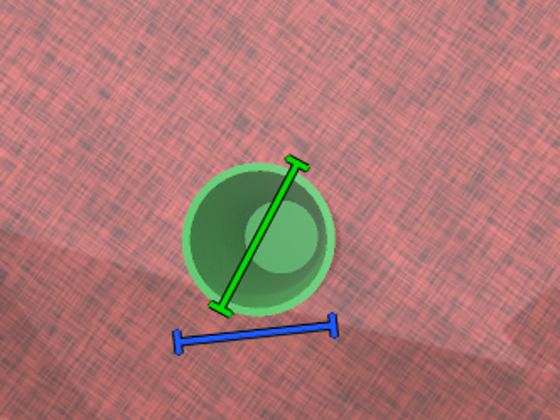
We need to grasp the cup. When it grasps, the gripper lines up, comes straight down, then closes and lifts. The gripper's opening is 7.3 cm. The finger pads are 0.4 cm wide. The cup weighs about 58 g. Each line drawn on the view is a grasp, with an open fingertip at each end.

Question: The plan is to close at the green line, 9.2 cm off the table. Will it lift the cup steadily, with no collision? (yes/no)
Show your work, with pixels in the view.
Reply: Open fingertips: (220, 309) and (297, 163)
Way in: clear.
The fingers overlap it by 0.5 cm from their tips.
Width at the pads: 6.5 cm
Once gripped, the pads press on it head-on.
Weight: about 58 g
Center of mass: (272, 237), 0.3 cm horizontally from the middle of where it's gripped
The pads can hold that.
Answer: yes
